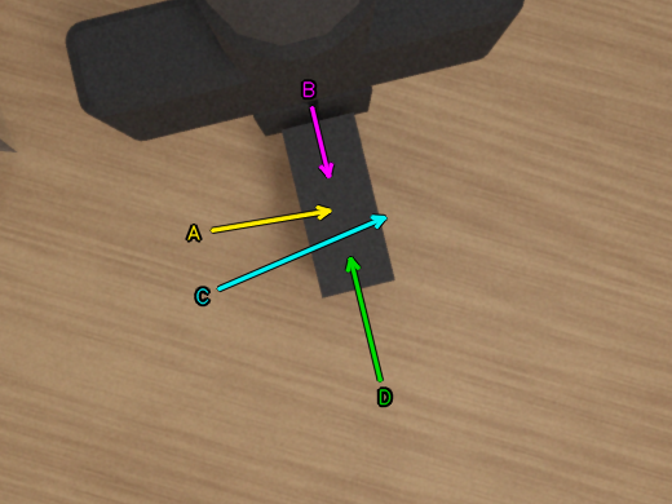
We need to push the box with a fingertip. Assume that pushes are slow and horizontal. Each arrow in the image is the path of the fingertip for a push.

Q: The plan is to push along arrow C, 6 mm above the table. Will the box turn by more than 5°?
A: Yes.
